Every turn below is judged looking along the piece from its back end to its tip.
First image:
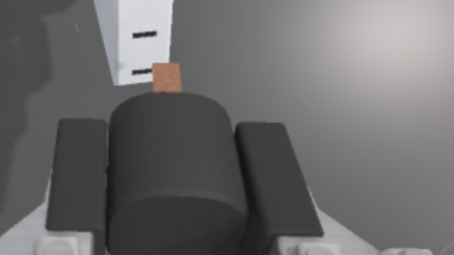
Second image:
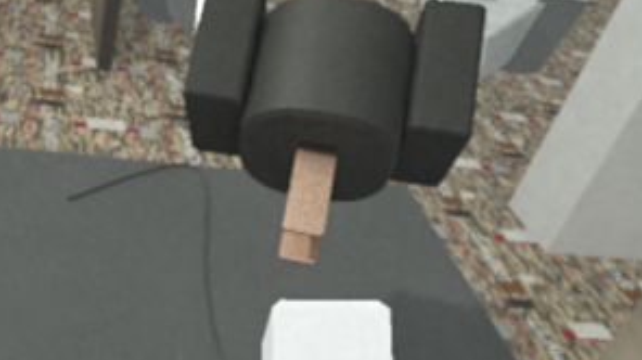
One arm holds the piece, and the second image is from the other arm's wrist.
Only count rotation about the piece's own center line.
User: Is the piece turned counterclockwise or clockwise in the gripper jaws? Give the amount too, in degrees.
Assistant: 0°
